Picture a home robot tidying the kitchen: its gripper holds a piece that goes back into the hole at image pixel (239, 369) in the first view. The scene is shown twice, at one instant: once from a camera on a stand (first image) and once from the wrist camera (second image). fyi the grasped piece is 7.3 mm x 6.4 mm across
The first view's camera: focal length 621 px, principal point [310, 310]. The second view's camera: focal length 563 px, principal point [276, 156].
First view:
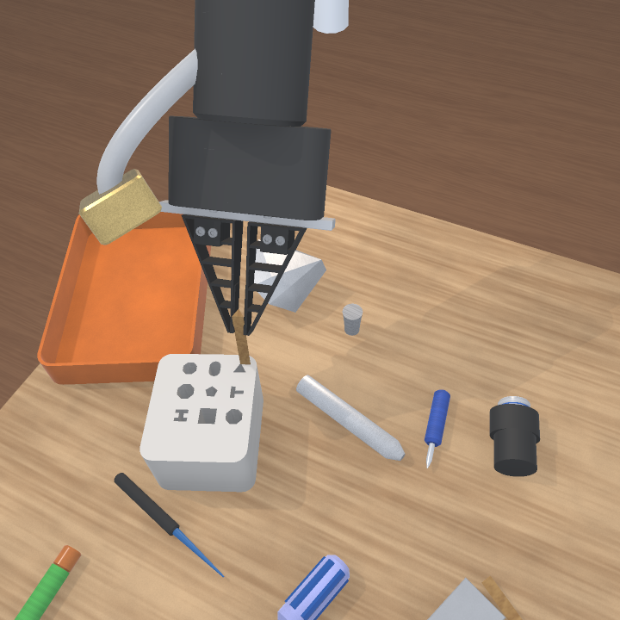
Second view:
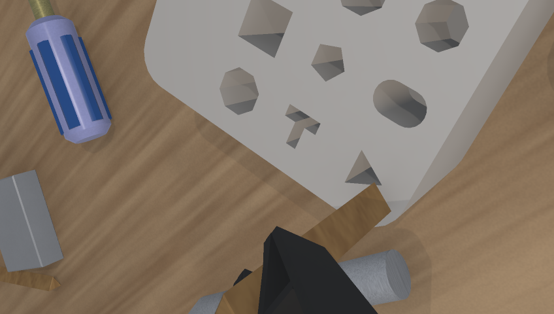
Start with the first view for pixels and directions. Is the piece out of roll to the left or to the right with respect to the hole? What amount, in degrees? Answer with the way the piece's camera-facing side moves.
0°
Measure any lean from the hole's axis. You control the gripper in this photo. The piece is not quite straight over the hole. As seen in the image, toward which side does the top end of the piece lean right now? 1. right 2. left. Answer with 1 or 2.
1
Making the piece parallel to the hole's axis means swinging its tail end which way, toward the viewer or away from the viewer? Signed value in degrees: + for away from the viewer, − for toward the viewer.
0
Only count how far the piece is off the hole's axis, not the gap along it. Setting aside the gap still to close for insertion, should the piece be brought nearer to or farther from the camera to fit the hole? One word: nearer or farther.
nearer
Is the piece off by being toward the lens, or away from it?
Away from the lens, 4.3 mm.
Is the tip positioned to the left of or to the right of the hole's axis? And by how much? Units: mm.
Right, 5.1 mm
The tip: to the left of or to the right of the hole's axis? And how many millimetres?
Right, 5.1 mm
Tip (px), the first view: [245, 362]
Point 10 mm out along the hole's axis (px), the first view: [238, 361]
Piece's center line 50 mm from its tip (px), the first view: [238, 319]
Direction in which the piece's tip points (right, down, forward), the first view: [0.01, 0.61, 0.79]
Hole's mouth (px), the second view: [362, 172]
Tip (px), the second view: [375, 200]
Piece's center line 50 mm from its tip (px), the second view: [249, 302]
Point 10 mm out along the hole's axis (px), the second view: [343, 184]
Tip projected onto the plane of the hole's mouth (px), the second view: [376, 199]
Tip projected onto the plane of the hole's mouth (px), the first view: [245, 362]
